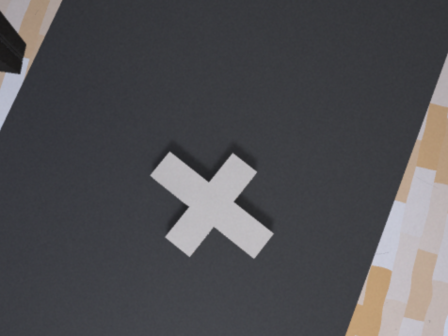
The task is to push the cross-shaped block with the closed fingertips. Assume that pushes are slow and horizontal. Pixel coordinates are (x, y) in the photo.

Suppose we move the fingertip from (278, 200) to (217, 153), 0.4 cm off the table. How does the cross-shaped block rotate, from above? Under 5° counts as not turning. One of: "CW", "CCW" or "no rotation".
CCW
